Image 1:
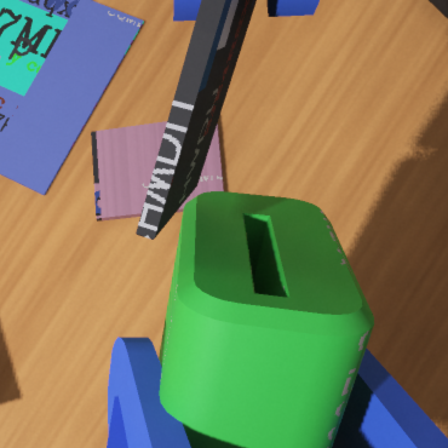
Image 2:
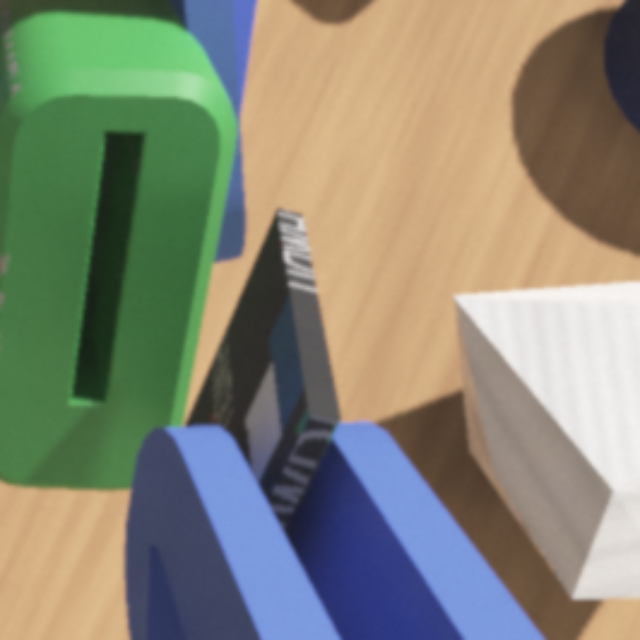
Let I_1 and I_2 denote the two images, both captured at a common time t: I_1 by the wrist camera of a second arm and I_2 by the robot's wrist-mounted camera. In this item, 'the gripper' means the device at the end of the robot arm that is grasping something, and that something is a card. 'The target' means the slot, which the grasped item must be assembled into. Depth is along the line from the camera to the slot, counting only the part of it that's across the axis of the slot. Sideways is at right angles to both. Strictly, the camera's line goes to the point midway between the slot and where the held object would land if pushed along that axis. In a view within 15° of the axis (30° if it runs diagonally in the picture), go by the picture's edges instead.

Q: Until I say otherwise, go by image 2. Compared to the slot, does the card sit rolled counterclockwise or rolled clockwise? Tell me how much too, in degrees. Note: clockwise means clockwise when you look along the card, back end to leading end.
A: clockwise, 10.7°

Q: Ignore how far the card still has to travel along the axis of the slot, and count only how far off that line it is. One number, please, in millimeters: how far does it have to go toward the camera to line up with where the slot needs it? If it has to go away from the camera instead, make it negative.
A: +8.3 mm

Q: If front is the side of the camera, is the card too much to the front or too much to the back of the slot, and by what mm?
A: Too much to the back, 8.3 mm.

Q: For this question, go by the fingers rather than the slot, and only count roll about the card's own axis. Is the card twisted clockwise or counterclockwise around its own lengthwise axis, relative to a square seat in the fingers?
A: clockwise

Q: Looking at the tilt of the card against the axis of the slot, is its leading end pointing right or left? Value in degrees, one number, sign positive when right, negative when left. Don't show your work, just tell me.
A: 7.2

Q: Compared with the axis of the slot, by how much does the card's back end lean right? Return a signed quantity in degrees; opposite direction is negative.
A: -7.2

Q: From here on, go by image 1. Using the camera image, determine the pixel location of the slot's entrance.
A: (262, 249)

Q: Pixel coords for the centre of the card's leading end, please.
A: (169, 208)

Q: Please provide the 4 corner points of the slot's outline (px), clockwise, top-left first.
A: (243, 213), (268, 216), (287, 296), (255, 292)

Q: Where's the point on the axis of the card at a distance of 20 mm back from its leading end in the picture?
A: (223, 30)

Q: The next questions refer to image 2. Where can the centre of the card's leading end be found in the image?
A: (234, 338)

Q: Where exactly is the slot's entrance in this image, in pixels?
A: (105, 276)

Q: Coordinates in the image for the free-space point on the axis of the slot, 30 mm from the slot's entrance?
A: (150, 473)

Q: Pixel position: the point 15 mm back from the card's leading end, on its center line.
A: (241, 430)

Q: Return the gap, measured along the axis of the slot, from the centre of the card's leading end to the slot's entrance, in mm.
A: 2.3 mm

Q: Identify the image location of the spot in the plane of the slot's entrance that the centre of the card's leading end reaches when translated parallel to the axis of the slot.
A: (229, 325)

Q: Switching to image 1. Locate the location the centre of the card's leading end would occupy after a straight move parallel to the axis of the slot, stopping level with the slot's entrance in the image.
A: (166, 226)
